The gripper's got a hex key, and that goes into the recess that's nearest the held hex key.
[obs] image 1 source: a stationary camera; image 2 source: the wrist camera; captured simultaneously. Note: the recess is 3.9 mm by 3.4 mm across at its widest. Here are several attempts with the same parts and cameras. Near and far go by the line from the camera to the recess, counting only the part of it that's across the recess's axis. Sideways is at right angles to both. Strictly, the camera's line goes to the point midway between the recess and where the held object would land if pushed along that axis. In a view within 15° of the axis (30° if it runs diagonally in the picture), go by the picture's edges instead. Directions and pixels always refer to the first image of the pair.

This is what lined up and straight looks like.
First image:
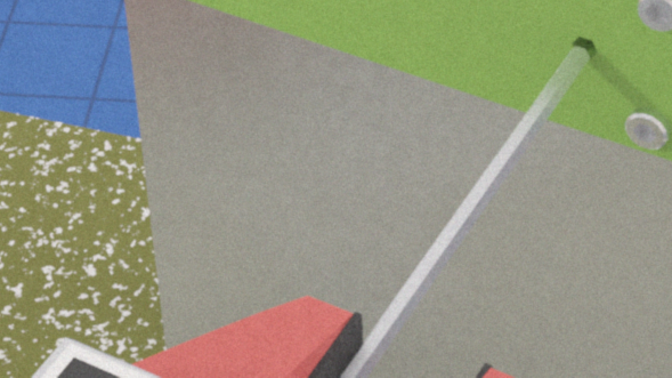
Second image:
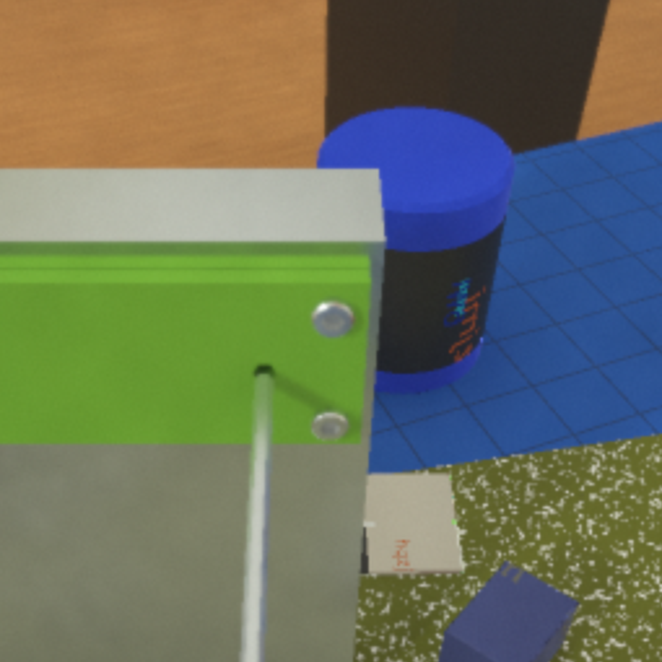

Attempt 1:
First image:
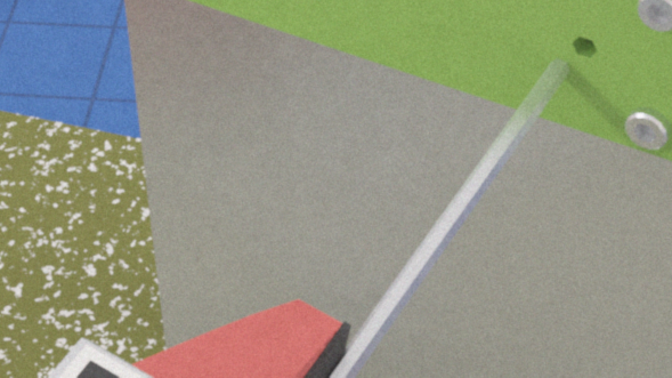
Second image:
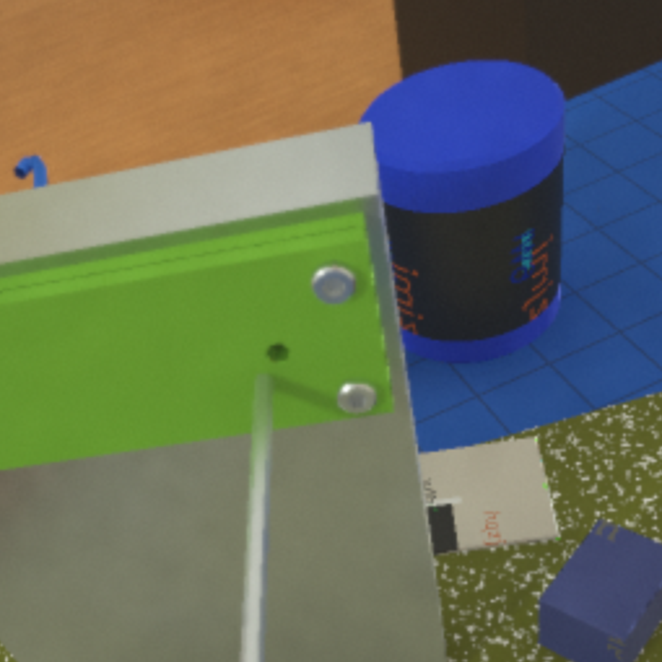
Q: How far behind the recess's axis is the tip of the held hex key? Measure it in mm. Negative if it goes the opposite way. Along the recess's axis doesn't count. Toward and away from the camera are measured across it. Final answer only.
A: 6
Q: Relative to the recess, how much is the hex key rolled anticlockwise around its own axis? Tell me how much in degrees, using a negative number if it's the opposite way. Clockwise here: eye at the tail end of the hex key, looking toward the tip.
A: -11
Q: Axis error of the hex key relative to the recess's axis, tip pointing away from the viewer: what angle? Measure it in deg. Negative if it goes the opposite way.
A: 0
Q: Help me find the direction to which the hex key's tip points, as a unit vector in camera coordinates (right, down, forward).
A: [0.51, -0.58, 0.63]

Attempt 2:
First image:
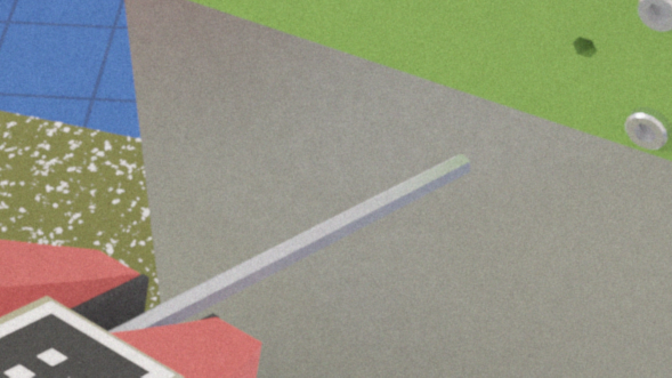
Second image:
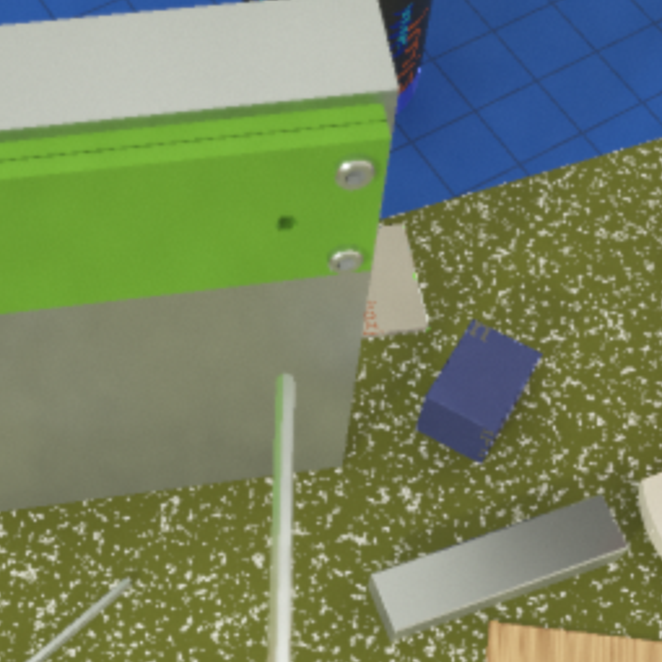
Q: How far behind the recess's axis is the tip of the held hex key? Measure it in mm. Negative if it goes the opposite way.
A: 2
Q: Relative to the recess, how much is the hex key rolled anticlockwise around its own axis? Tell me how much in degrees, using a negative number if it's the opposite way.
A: -19
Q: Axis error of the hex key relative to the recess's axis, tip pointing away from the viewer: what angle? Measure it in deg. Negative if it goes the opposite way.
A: 14
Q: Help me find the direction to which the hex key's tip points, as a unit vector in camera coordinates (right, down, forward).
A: [0.62, -0.25, 0.74]

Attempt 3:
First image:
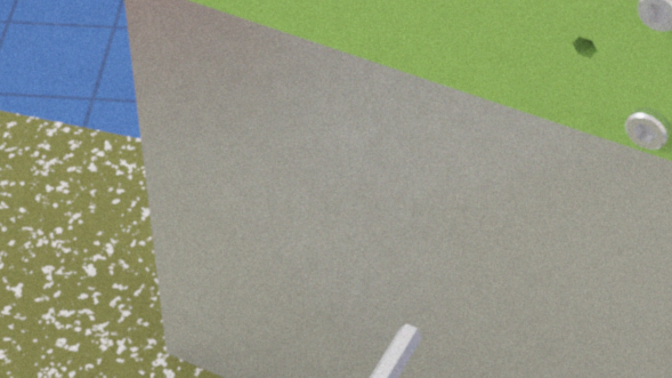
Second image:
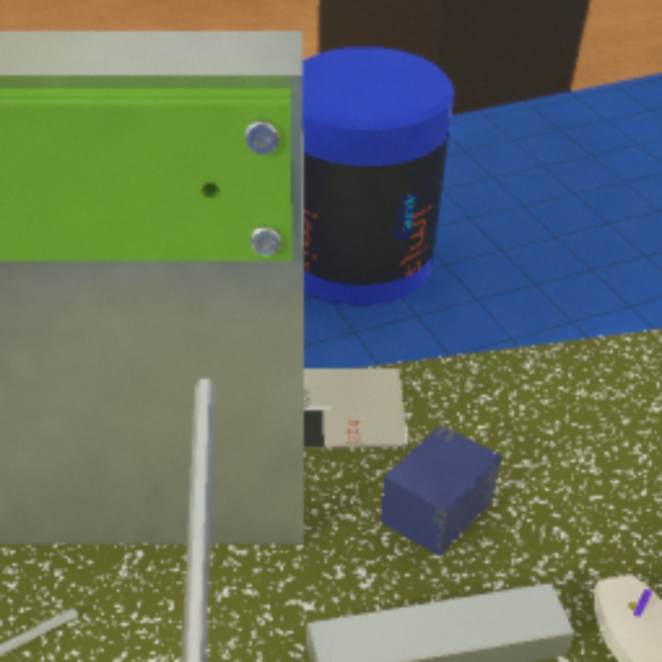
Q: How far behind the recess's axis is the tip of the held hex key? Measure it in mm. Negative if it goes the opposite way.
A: -1
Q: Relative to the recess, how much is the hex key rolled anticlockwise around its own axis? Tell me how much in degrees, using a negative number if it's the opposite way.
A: -3
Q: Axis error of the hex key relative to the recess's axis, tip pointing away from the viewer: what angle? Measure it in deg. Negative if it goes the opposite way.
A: 1
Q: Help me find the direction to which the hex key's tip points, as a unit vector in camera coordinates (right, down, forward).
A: [0.47, -0.60, 0.65]

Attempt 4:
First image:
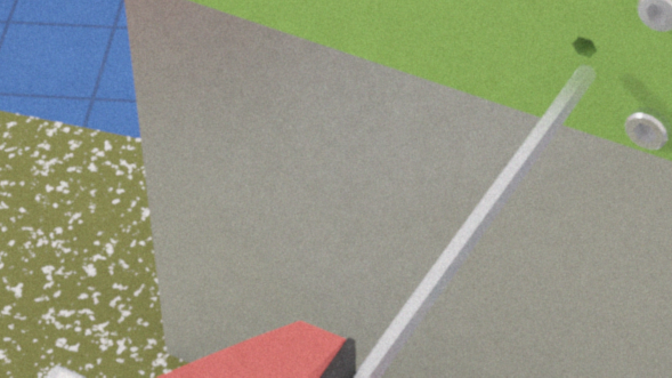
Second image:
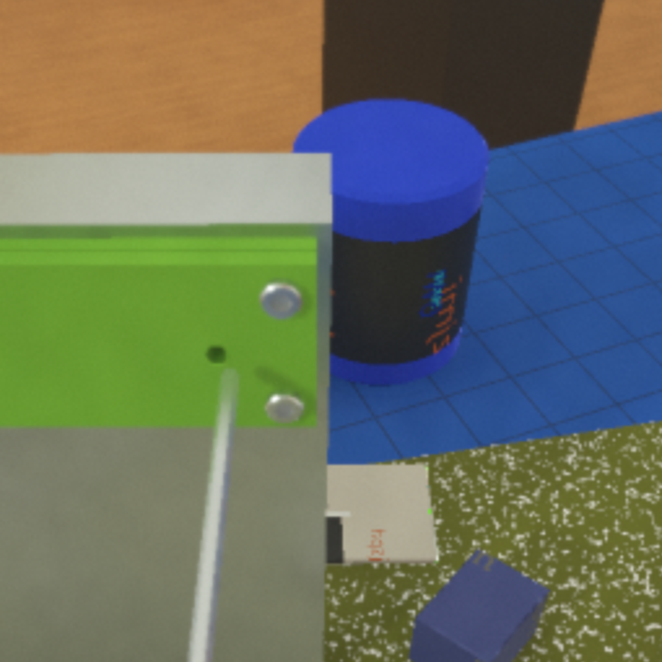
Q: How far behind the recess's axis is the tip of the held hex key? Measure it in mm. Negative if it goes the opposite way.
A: -1
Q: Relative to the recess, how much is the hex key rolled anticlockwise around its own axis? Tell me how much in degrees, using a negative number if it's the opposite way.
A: 0
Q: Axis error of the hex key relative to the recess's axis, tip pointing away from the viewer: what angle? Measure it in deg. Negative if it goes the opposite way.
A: -1
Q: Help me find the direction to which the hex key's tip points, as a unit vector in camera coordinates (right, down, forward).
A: [0.53, -0.59, 0.61]
